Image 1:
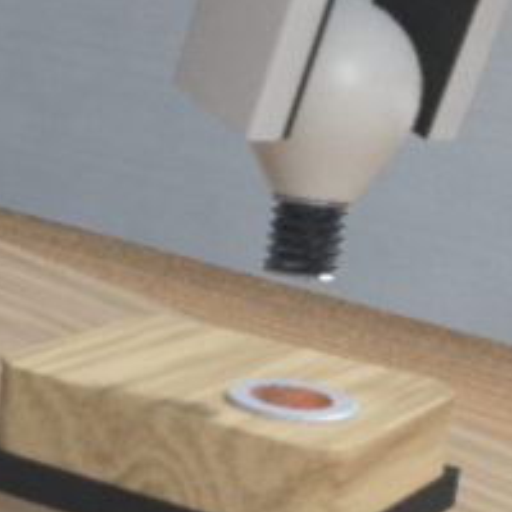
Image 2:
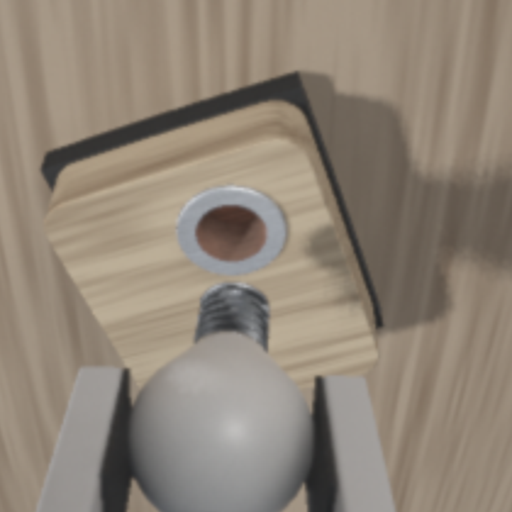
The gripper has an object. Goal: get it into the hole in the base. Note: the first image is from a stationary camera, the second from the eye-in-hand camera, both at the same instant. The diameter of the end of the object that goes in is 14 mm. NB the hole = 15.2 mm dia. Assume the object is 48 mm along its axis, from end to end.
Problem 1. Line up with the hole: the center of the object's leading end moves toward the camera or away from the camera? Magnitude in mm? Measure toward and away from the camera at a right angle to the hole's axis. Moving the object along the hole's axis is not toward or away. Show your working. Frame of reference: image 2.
Image 2: leading end at (235,305), hole at (231,233)
Image 1: leading end at (300,275), hole at (291,397)
Let g be the gap along the axis, d the offset away from image 2's camera, and s the offset to the right in image 2
s ≈ 1.2 mm
In image 2 it looks 13.7 mm out along the axis: 0.6 g + 0.8 d = 13.7
In image 1 it looks 21.1 mm out along the axis: 0.96 g + 0.2 d - 0.19 s = 21.1
Solving: g = 22.1 mm, d = 0.5 mm
Answer: Toward, 0.5 mm
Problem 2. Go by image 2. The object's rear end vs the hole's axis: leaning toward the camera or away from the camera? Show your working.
Leading end at (235,305)
30 mm back along its center line: (221,429)
If it were straight, that would be at (232,424)
The difference has a component of 6.2 px away from the camera
At about 3.87 px/mm, that's 6.2 / 3.87 = 1.6 mm
Its rear end leans asin(1.6 / 30) = 3° that way, so its leading end points toward the camera
Answer: Away
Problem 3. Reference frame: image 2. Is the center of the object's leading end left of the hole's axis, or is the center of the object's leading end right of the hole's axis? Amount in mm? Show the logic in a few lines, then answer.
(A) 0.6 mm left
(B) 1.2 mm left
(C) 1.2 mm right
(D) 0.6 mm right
Leading end at (235,305), hole at (231,233)
Gap along the axis ≈ 22.1 mm
Pushed straight in, it lands at (236,236)
Its miss has a component of 5.8 px right
Scale that way ≈ 4.77 px/mm
Offset = 5.8 / 4.77 = 1.2 mm
Answer: C
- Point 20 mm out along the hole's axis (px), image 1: (306,287)
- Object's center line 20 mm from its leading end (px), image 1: (316,161)
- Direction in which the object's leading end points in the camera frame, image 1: [-0.11, 0.97, 0.20]
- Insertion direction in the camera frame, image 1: [-0.09, 0.96, 0.27]
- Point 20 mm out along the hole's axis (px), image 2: (229,296)
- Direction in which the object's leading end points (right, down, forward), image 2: [0.09, -0.71, 0.69]
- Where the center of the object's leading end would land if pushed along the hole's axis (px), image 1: (284,396)
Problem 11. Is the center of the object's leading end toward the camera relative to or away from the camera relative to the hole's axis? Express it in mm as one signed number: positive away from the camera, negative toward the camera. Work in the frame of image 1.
-0.4
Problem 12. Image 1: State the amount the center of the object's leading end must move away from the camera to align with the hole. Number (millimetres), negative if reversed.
0.4
